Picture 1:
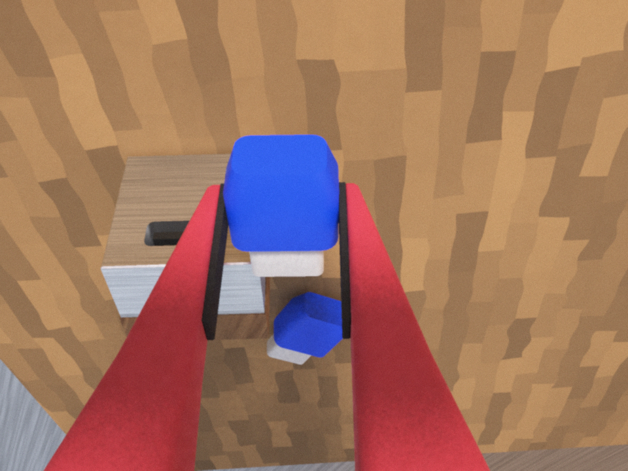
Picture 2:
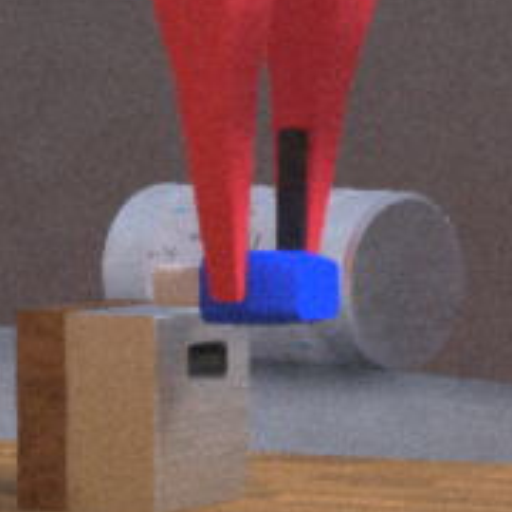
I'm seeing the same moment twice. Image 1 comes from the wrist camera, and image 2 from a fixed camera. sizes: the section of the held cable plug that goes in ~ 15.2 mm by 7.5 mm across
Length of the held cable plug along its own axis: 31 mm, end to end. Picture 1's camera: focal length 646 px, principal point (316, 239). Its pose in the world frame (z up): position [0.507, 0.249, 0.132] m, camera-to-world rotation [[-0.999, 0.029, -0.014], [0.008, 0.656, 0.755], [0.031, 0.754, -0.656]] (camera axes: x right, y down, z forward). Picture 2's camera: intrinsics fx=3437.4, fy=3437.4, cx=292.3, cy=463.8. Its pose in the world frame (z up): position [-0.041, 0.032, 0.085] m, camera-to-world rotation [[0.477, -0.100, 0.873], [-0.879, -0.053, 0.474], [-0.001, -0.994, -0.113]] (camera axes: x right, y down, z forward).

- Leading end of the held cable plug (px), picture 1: (288, 263)
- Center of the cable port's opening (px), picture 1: (178, 232)
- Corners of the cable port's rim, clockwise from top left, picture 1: (147, 221), (211, 219), (209, 244), (143, 246)
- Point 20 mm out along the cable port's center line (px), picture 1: (162, 171)
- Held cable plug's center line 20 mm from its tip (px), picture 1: (283, 197)
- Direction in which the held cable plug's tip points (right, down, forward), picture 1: [0.02, 0.66, 0.75]
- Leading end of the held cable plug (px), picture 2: (172, 284)
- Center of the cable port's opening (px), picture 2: (207, 361)
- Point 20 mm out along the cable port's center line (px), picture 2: (297, 365)
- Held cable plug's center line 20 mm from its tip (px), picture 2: (266, 287)
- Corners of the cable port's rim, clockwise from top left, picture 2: (187, 344), (227, 338), (227, 379), (187, 385)
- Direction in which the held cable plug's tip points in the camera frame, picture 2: [-0.88, -0.05, 0.47]
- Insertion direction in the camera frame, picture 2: [-0.88, -0.05, 0.47]
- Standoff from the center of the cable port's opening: 7.8 mm
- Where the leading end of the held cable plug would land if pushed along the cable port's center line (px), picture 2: (136, 283)
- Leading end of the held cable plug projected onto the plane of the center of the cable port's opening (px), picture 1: (289, 285)
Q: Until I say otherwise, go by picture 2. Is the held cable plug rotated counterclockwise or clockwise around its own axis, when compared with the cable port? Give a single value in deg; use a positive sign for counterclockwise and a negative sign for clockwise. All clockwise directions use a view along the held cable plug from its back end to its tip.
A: -2
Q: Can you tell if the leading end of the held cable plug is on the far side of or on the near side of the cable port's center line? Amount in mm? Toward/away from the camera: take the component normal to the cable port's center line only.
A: 28.0 mm to the near side
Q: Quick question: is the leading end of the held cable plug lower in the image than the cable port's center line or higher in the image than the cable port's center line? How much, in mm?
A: 14.4 mm higher
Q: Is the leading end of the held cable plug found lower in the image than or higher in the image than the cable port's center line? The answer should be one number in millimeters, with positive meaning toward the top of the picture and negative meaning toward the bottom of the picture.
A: 14.4
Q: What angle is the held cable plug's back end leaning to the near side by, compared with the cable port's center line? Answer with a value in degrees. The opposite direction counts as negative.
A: 0
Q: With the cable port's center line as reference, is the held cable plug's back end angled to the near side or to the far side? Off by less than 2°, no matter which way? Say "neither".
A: neither
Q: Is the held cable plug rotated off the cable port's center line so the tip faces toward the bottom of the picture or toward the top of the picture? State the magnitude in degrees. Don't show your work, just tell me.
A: 0°
